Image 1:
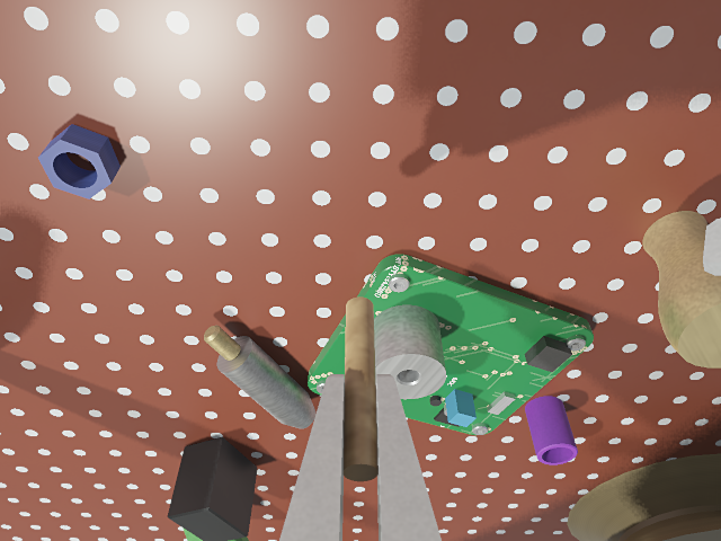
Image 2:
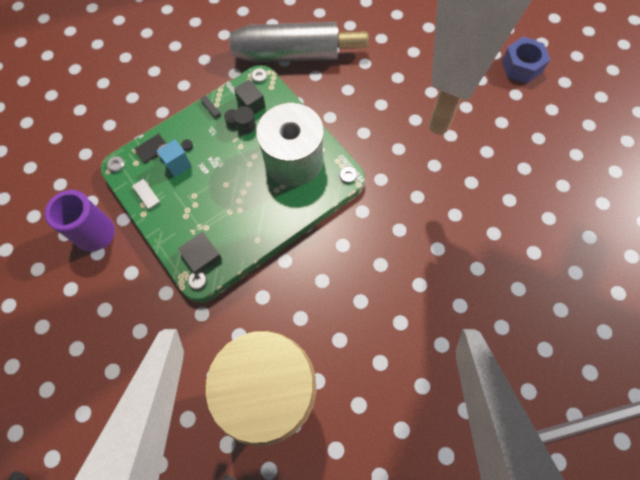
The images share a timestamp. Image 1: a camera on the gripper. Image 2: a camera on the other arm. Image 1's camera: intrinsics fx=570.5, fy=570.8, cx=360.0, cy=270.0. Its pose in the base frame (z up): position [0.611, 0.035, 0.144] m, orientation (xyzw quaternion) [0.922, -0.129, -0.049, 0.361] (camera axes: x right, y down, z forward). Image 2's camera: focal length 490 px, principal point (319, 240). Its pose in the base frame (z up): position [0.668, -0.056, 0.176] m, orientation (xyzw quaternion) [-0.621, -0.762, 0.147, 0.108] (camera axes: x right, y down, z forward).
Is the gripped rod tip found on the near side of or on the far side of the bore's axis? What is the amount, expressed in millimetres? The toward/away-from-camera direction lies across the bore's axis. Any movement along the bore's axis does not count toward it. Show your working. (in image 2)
Image 2: tip at (439, 125), bore at (290, 130)
Image 1: tip at (359, 306), bore at (408, 377)
Let g be the gap along the axis, d the offset away from image 2's camera, and s the offset to the right in image 2
s ≈ 40.5 mm
In image 2 it looks -3.5 mm out along the axis: 0.56 g + 0.8 d - 0.21 s = -3.5
In image 1 it looks -14.1 mm out along the axis: 0.8 g + 0.15 d - 0.57 s = -14.1
Solving: g = 11.6 mm, d = -1.8 mm
Final answer: Near side, 1.8 mm
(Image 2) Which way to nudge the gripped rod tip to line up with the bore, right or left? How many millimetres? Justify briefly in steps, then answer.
Tip at (439, 125), bore at (290, 130)
Gap along the axis ≈ 11.7 mm
Pushed straight in, it lands at (430, 149)
Its miss has a component of 141.6 px right
Scale that way ≈ 3.49 px/mm
Offset = 141.6 / 3.49 = 40.6 mm
Final answer: Left, 40.6 mm
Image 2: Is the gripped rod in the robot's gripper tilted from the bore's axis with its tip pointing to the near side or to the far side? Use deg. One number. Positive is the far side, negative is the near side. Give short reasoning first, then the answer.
If it were straight, the gripped rod would be seen about 36° from end-on
It's seen about 36° from end-on
Its tail end leans 36 - 36 = 0°
Final answer: 0
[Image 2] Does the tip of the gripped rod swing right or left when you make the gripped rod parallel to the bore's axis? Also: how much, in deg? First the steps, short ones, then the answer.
Tip at (439, 125)
10 mm back along its center line: (447, 102)
If it were straight, that would be at (447, 102)
The difference has a component of 0.1 px left
At about 4.18 px/mm, that's 0.1 / 4.18 = 0.0 mm
Its tail end leans asin(0.0 / 10) = 0° that way
Final answer: 0 degrees
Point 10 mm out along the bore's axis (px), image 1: (411, 411)
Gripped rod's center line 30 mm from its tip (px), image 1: (360, 446)
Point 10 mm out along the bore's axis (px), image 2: (287, 109)
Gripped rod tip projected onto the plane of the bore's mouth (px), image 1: (359, 265)
